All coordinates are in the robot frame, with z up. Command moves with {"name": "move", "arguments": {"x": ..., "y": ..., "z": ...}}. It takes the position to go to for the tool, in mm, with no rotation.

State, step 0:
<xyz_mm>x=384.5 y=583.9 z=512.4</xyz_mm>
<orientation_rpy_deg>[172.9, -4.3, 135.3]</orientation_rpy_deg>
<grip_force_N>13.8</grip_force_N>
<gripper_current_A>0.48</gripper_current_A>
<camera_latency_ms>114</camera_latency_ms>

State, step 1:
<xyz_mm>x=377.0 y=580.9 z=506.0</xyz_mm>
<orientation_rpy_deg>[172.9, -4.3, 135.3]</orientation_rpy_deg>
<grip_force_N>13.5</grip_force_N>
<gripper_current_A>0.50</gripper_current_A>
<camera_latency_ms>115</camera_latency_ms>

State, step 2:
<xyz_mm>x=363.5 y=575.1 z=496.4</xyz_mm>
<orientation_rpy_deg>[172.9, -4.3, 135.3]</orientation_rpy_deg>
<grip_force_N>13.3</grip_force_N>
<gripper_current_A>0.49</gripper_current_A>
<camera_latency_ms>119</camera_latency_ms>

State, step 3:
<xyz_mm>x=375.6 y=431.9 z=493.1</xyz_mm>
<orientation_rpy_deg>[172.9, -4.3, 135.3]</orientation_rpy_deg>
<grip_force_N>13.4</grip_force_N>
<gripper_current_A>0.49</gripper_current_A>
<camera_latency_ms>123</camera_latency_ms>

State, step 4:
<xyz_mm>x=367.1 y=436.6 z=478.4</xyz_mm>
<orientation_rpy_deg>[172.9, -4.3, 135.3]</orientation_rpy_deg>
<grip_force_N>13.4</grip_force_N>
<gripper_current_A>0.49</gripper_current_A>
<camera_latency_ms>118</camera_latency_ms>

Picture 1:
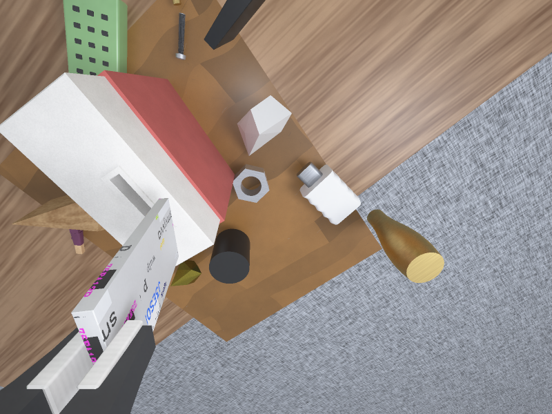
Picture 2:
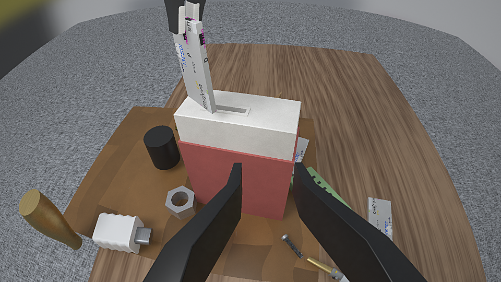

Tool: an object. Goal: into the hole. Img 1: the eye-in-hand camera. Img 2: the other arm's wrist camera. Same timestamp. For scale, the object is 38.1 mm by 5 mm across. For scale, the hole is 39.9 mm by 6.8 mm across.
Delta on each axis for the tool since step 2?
x=3.6 y=-138.5 z=-18.0
